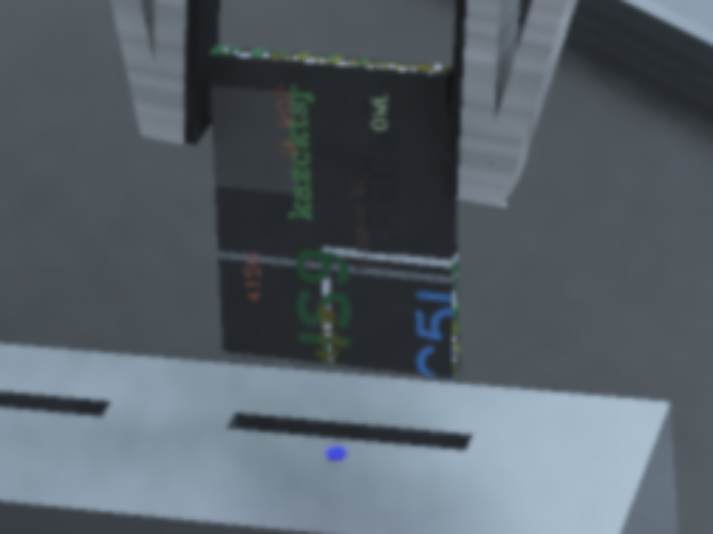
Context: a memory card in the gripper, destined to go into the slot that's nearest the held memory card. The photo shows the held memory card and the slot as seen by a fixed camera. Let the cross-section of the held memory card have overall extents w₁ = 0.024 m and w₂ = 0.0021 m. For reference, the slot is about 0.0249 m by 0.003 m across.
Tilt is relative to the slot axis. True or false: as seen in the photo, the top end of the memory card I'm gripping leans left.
False
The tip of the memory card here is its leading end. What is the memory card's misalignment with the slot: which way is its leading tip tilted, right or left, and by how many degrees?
Left, 3.6 degrees
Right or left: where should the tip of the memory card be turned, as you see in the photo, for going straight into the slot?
right
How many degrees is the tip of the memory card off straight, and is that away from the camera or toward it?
6.1°, toward the camera
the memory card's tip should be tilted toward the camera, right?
no
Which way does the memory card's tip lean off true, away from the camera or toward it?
Toward
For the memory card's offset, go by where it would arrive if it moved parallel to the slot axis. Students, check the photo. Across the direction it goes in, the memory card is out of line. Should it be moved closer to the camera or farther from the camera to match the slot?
Closer
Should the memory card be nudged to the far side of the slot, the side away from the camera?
No
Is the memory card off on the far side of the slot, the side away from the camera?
Yes
